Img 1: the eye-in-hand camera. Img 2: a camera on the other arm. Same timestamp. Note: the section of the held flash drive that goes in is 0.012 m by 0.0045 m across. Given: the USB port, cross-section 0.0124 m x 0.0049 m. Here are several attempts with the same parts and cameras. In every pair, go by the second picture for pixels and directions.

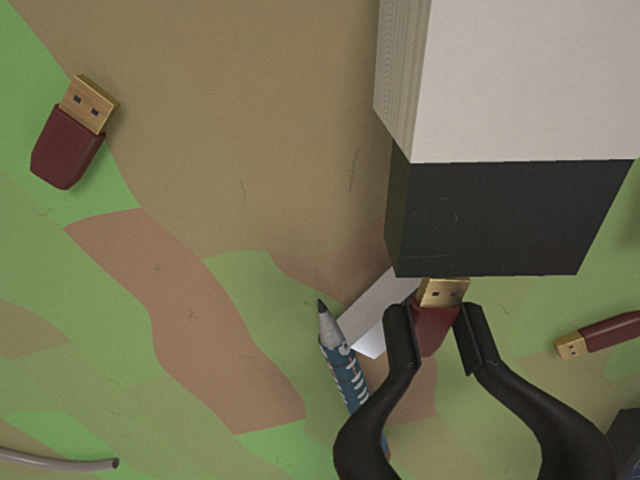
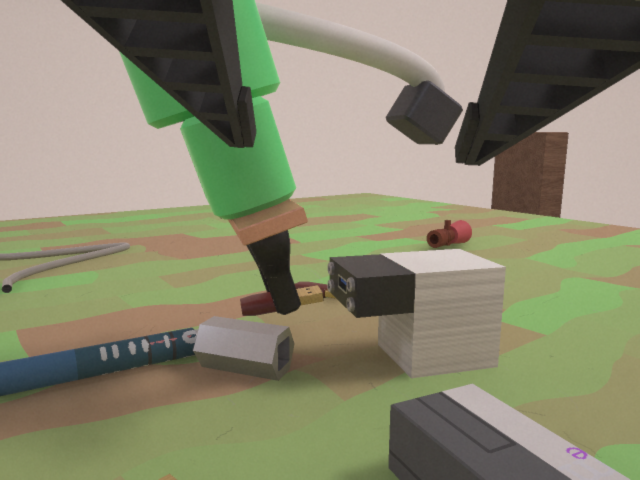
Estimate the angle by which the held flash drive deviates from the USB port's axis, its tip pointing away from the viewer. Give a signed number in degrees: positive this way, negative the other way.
-7
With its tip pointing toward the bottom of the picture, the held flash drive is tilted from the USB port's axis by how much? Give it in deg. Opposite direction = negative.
-6
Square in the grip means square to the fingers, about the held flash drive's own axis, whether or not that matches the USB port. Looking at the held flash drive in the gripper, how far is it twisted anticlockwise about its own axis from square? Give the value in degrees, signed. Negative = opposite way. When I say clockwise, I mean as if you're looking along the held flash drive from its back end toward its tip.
0
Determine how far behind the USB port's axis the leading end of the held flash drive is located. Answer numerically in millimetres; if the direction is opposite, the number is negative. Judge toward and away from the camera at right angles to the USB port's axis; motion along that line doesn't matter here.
4
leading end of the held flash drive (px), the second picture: [320, 293]
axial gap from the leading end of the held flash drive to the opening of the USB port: 10 mm

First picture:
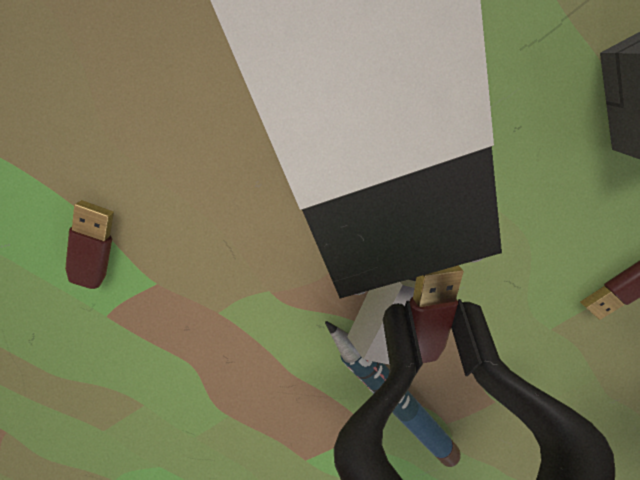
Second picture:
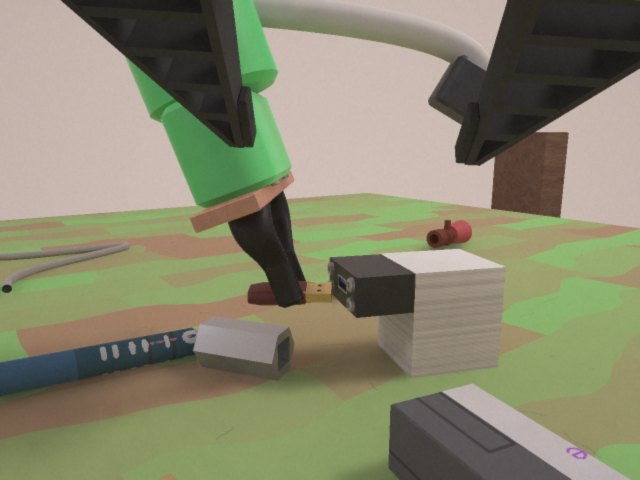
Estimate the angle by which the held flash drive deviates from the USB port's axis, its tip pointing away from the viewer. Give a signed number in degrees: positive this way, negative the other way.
-19
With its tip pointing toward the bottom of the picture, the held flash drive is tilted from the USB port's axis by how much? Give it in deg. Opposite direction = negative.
3
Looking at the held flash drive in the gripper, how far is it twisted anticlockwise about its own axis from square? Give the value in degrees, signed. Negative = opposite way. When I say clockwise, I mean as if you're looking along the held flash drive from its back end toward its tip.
-10
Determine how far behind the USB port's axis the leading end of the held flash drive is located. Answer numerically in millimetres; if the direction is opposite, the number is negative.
-7
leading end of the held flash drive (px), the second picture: [332, 292]
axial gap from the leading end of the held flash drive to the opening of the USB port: 7 mm

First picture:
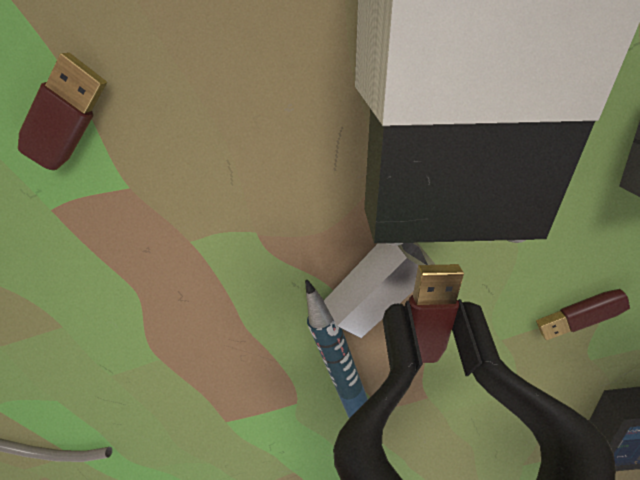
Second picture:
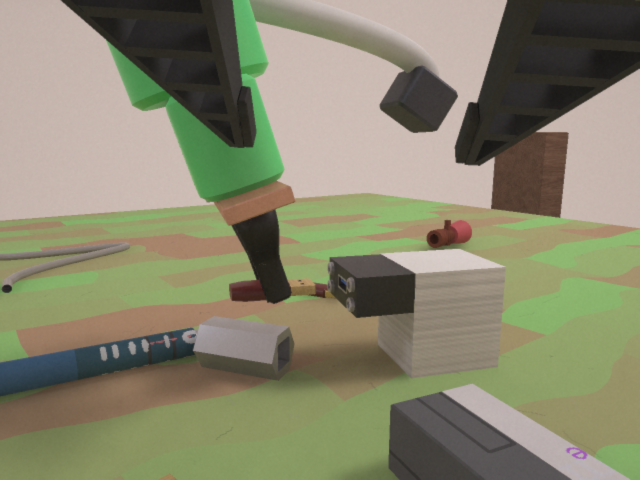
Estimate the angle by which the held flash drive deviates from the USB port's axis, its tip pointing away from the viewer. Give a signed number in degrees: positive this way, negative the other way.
0
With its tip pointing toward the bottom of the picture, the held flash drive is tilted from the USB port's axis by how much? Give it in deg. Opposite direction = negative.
0
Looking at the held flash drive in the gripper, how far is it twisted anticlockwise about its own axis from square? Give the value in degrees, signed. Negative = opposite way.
0
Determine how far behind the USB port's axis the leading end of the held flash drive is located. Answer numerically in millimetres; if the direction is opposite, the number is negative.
0
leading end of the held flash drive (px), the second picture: [312, 286]
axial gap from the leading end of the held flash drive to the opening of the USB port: 15 mm

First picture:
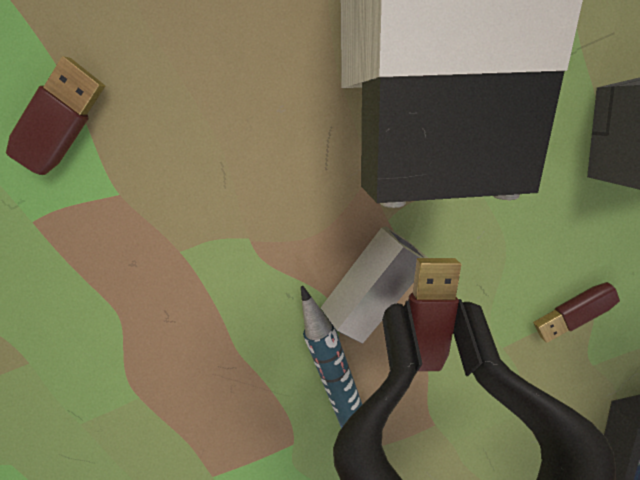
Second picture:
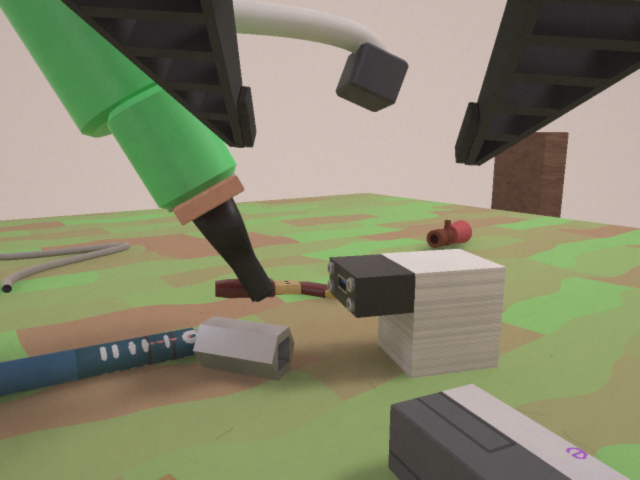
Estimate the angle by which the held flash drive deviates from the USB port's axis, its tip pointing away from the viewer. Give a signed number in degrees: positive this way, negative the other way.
-2
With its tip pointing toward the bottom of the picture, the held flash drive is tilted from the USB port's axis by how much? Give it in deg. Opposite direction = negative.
3
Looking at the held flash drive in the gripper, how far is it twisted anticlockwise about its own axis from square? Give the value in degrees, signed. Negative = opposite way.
0
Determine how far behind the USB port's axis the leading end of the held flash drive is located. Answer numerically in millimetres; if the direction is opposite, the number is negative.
0
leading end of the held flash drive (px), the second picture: [298, 287]
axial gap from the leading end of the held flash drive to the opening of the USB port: 21 mm

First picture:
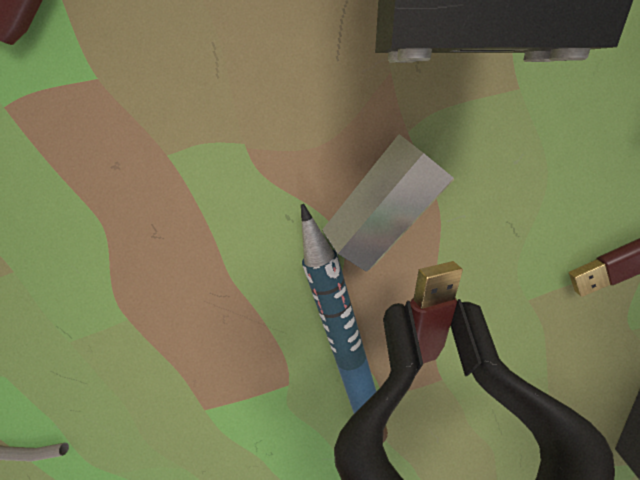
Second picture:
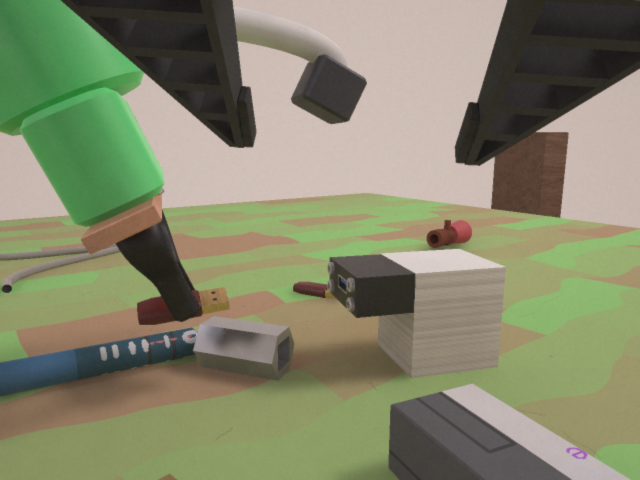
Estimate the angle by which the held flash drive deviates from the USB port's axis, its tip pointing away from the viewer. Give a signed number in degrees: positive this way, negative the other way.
-1
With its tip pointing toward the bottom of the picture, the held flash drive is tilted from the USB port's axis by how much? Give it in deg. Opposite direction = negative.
-6
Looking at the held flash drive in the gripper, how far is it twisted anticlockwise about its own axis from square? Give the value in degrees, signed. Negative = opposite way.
-17
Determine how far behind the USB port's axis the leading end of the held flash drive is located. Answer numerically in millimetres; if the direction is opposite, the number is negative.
1
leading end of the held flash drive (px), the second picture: [227, 297]
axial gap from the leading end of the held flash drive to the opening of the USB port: 54 mm

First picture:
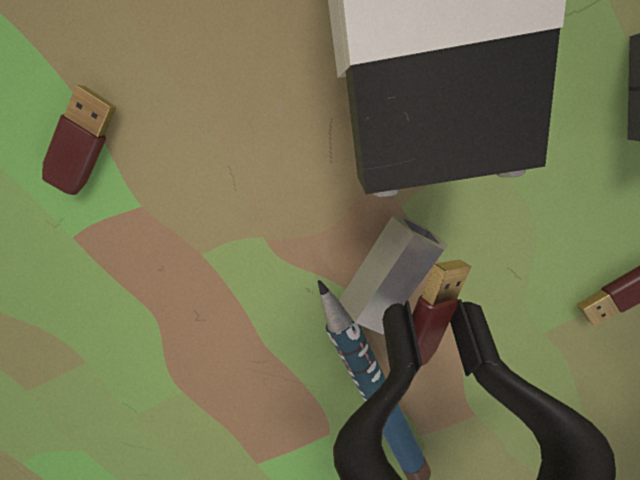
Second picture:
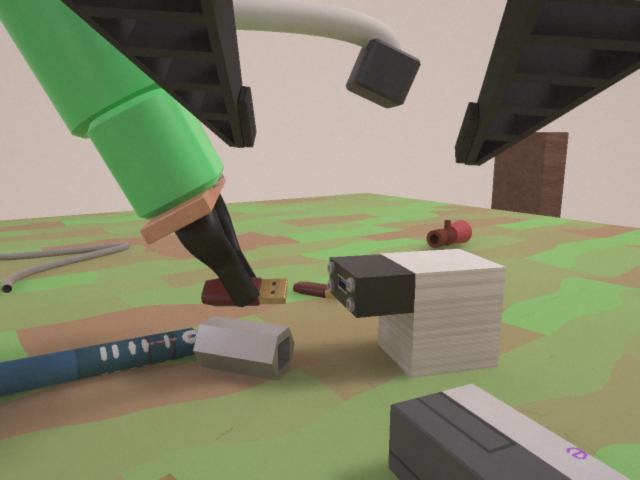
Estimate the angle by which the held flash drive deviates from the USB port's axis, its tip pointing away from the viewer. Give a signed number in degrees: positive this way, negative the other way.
-20
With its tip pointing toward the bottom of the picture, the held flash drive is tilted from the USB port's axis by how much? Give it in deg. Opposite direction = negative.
4
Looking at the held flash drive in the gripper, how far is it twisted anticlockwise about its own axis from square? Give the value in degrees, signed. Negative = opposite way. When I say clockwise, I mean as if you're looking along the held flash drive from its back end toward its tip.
-31
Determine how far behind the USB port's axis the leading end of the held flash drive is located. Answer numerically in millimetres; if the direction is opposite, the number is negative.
-2
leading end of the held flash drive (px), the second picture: [286, 291]
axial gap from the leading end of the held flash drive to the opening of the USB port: 28 mm
